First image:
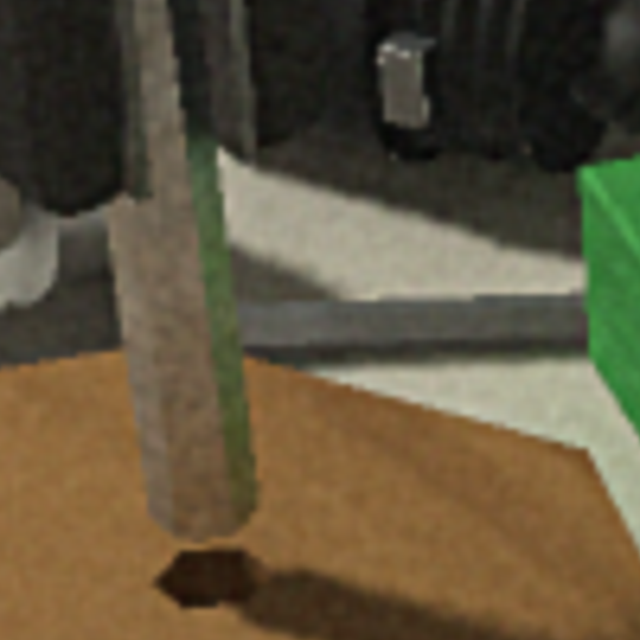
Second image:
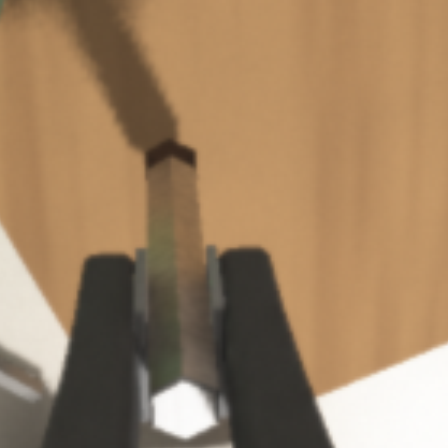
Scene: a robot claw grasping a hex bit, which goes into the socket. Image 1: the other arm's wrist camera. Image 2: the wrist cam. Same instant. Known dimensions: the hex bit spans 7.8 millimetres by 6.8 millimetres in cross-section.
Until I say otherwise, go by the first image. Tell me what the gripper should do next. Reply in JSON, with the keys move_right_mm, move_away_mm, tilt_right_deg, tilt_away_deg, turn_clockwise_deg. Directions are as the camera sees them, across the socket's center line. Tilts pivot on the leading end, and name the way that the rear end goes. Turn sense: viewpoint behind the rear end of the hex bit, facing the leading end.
{"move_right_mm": 0.0, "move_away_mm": 0.0, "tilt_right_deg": 0, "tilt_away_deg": 0, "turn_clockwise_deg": 0}
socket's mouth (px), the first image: (213, 577)
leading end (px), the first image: (205, 517)
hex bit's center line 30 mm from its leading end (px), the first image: (154, 136)
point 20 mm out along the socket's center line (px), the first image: (182, 334)
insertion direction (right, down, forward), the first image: [0.00, 0.82, 0.57]
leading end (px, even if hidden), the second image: (171, 180)
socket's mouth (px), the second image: (170, 165)
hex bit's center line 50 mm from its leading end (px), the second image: (183, 392)
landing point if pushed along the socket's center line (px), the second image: (170, 165)
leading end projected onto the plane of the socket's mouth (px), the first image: (213, 577)
